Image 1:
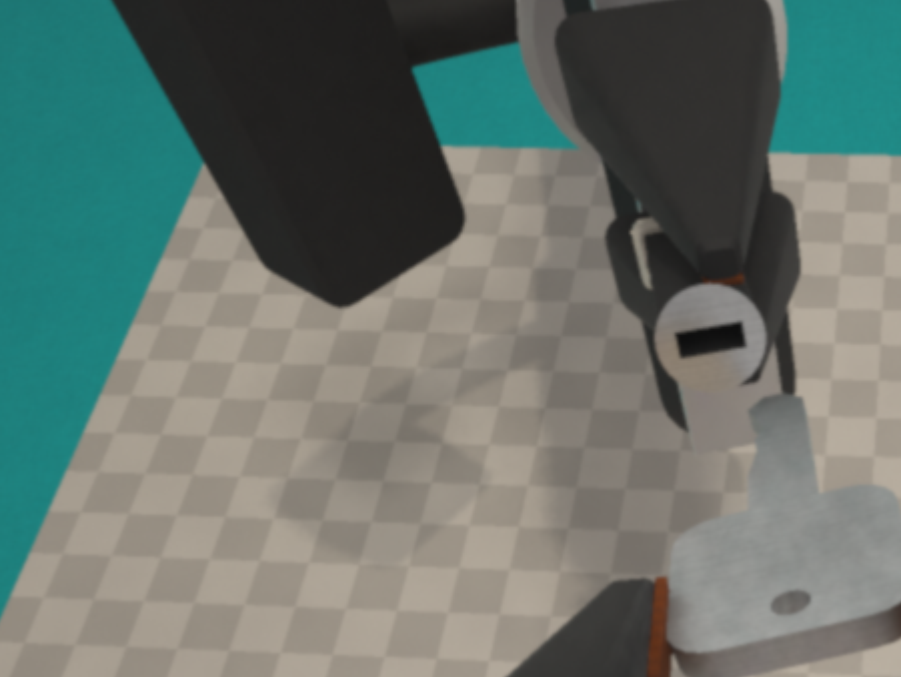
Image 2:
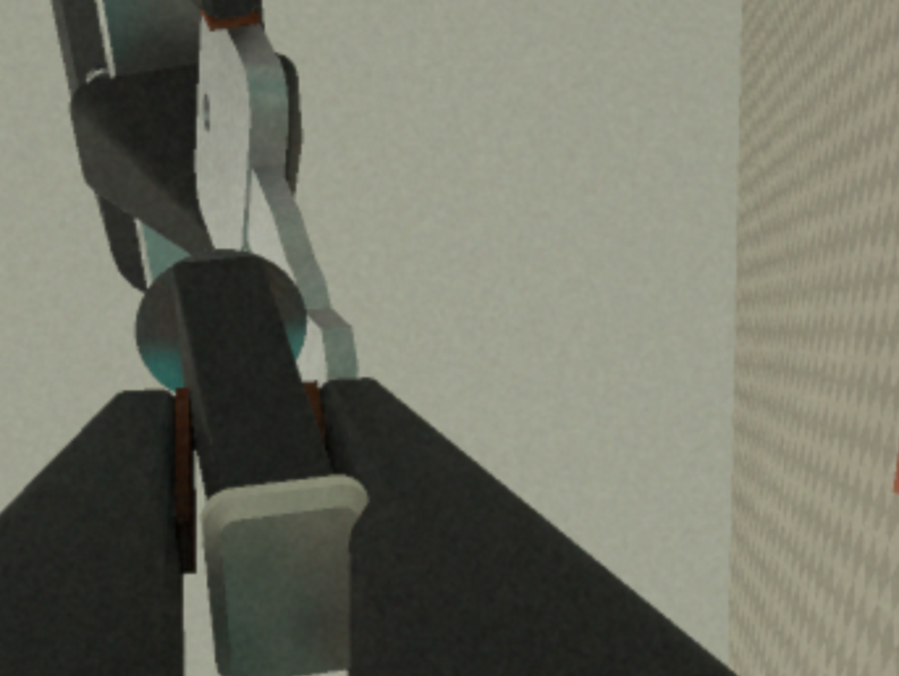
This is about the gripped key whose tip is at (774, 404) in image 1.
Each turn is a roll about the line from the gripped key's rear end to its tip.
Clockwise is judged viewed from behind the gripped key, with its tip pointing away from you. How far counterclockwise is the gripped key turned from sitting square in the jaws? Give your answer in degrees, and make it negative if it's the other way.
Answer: 9.4
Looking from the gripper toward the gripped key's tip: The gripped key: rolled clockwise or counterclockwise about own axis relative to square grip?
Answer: counterclockwise
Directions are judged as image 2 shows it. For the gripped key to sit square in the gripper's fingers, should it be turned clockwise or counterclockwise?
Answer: counterclockwise
